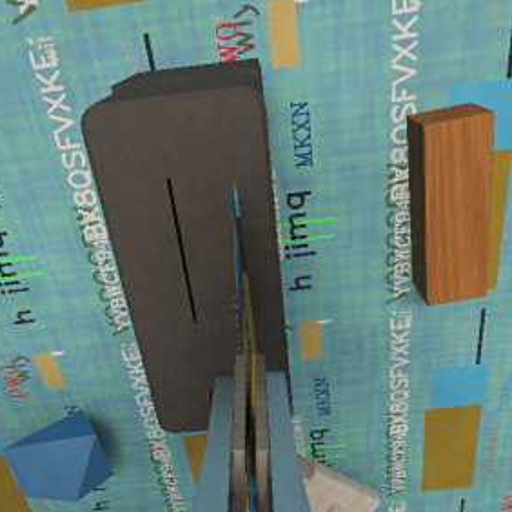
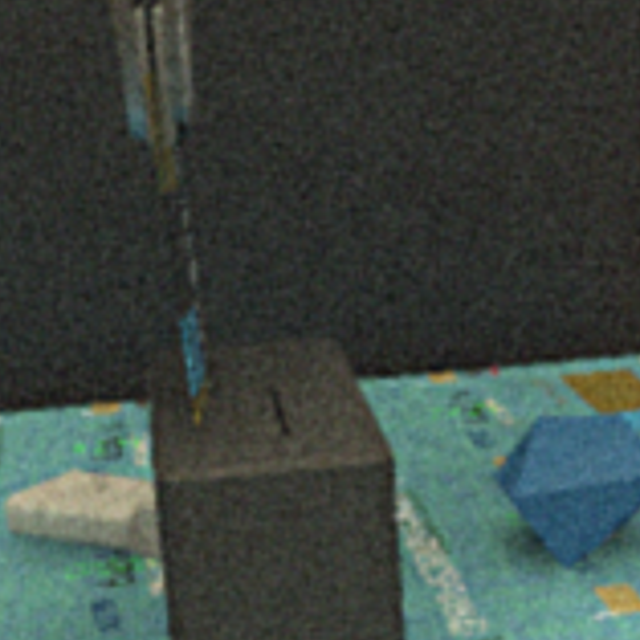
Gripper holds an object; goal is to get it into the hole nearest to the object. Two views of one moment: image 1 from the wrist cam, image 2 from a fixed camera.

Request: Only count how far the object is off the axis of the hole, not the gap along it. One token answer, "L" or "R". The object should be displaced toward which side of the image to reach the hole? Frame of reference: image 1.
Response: L
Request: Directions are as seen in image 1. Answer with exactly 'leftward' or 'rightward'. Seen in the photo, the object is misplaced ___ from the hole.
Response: rightward
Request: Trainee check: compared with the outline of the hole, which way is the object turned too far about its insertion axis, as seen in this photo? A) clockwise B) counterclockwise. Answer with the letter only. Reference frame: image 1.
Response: A
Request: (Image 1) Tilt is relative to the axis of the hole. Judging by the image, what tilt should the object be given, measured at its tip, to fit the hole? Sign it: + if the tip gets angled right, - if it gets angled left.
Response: 4°
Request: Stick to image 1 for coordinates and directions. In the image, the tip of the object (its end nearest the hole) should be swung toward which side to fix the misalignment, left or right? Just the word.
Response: right
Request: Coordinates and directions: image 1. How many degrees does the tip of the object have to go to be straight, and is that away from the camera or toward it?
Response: 4°, away from the camera
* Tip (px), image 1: [235, 259]
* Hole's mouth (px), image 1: [183, 256]
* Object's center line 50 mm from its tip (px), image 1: [243, 348]
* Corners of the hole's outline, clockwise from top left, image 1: [166, 181], [170, 181], [197, 321], [193, 321]
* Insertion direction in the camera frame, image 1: [-0.01, -0.50, 0.86]
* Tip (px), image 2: [207, 404]
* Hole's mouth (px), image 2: [278, 408]
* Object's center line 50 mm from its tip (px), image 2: [178, 215]
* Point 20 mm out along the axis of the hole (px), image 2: [272, 335]
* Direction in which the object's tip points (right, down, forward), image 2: [0.09, 0.97, 0.23]
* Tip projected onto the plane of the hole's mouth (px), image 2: [207, 412]
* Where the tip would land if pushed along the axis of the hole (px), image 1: [235, 256]
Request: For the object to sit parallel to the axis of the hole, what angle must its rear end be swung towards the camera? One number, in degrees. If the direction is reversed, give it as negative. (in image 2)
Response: 5
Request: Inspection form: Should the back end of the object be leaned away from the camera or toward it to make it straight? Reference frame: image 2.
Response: The back end should be leaned 5° toward the camera.
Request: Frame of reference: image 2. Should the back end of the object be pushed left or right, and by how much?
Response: Right, 3°
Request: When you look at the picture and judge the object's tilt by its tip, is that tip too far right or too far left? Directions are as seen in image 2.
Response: The tip is too far right.
